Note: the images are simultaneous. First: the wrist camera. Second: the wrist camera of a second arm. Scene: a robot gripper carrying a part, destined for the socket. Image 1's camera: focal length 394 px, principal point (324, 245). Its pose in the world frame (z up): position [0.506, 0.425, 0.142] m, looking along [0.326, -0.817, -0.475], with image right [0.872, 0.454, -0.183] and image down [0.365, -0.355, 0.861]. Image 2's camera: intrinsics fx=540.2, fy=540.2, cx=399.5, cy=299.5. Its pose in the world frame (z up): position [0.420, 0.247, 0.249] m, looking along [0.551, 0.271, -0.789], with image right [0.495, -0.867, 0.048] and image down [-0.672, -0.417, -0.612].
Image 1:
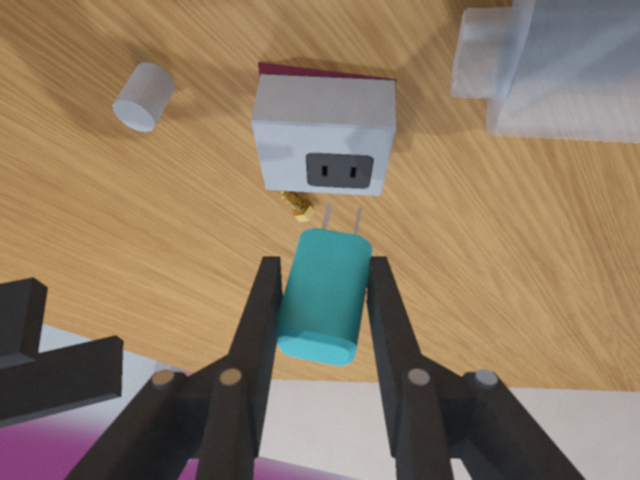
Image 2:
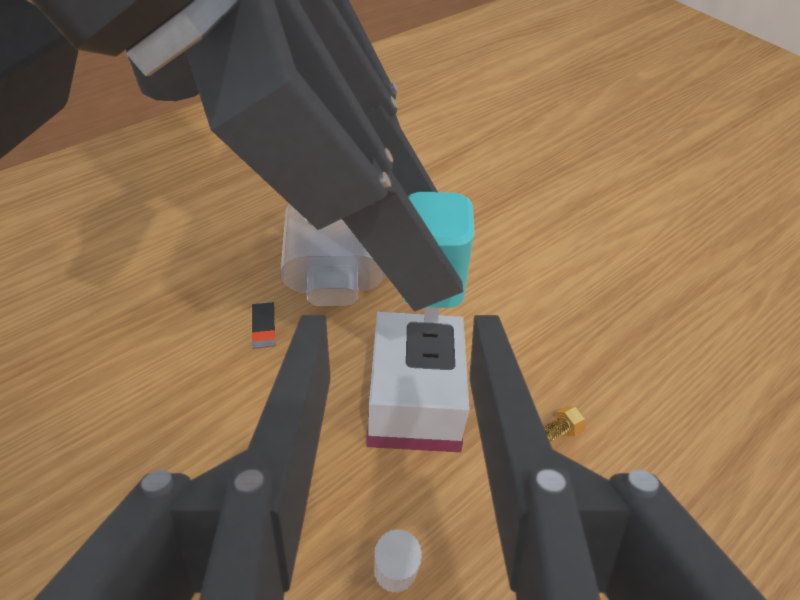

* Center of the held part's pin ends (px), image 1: (344, 209)
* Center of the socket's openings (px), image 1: (339, 171)
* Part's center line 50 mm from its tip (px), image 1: (320, 322)
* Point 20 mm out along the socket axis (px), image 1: (336, 209)
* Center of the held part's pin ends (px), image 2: (431, 310)
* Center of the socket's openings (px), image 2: (430, 344)
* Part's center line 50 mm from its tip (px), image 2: (436, 233)
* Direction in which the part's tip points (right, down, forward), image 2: [0.00, 0.60, 0.80]
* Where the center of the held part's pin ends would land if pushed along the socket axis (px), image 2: (427, 339)
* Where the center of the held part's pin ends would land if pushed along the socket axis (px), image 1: (346, 169)
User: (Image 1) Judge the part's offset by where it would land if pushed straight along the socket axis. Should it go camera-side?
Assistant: No.
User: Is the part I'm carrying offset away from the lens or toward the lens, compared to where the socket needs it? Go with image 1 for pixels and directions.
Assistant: It's offset toward the lens.
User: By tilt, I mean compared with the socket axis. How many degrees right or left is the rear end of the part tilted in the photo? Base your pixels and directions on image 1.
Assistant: 7.4° left.
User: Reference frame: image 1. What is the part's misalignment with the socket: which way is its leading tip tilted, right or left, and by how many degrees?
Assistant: Right, 7.4 degrees
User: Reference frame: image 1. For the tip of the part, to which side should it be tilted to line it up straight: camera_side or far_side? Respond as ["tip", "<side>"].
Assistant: ["tip", "camera_side"]
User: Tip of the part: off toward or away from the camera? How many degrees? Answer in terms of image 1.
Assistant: Away, 3.0°
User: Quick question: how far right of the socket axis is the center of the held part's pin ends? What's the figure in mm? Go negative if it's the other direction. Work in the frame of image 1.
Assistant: 3.2
